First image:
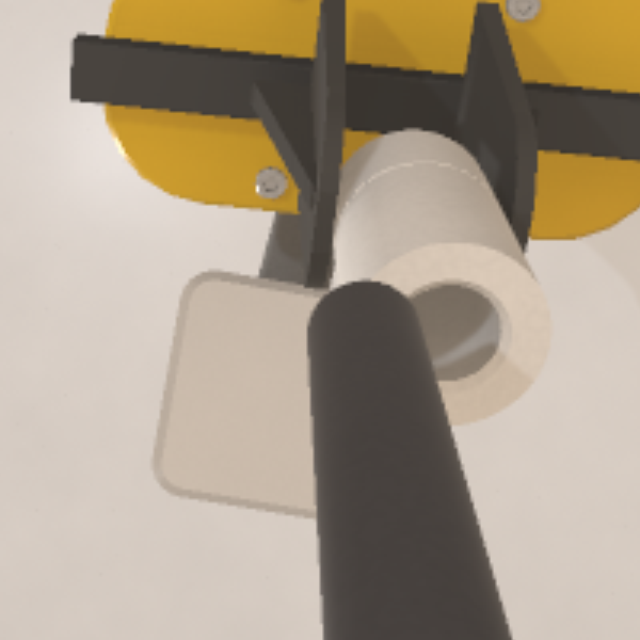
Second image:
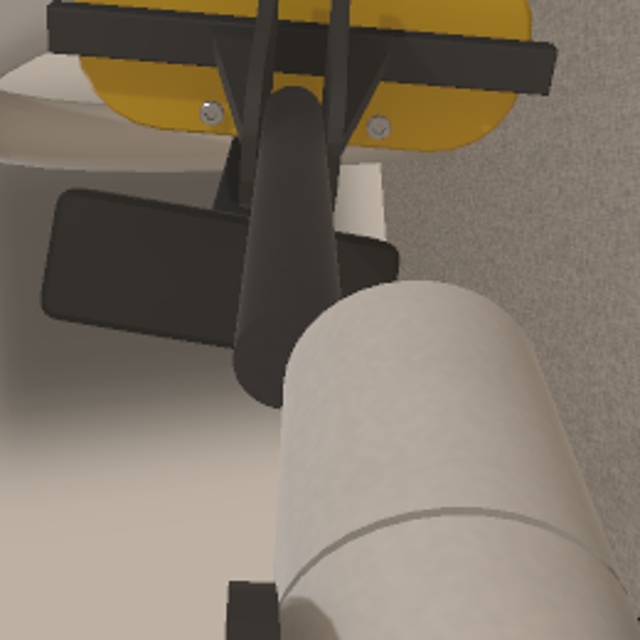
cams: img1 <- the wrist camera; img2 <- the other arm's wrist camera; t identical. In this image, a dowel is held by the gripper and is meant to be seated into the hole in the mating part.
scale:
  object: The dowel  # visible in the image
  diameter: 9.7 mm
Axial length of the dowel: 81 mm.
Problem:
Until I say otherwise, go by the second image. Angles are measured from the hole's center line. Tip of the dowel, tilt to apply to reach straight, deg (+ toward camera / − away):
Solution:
-4°

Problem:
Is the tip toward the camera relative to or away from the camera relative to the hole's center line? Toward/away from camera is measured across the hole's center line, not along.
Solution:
Away

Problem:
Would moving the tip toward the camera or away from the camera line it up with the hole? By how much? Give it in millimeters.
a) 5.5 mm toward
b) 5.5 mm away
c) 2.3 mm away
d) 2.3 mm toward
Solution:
d

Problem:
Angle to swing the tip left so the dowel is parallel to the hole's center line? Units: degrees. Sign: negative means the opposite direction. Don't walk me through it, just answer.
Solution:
+1

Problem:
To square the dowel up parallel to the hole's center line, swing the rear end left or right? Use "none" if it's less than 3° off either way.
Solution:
none
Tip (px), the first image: (363, 334)
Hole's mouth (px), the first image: (448, 337)
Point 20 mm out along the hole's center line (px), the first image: (483, 451)
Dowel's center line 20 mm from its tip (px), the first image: (382, 443)
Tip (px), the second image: (290, 360)
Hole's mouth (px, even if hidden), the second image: (411, 392)
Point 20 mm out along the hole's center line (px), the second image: (391, 267)
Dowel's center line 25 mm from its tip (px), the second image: (291, 245)
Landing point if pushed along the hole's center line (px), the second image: (287, 423)
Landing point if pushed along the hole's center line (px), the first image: (357, 293)

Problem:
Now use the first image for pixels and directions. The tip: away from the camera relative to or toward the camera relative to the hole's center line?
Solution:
Toward

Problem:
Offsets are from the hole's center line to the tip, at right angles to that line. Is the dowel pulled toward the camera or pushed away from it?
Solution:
pulled
